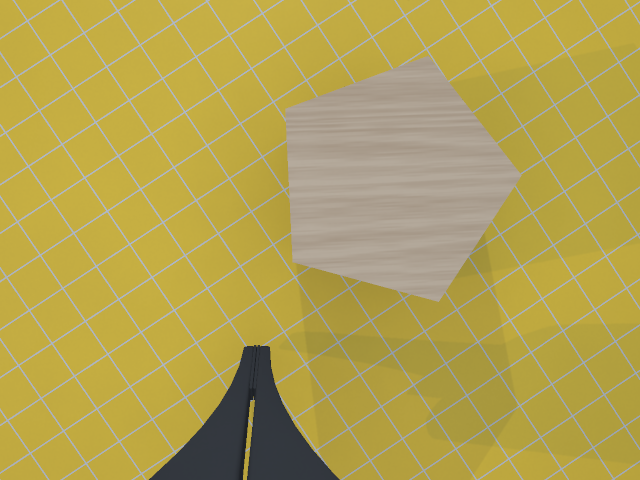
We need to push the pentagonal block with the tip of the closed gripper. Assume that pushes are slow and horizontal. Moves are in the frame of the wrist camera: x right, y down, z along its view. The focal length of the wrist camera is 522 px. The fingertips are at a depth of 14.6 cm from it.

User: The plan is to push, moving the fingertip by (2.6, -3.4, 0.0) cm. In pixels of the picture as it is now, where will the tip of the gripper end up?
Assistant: (348, 231)

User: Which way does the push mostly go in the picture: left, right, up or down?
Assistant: up

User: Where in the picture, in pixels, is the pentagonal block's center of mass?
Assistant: (383, 187)

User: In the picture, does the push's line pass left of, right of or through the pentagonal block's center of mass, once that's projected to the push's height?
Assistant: Through it

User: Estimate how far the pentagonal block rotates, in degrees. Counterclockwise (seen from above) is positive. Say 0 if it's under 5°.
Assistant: 0
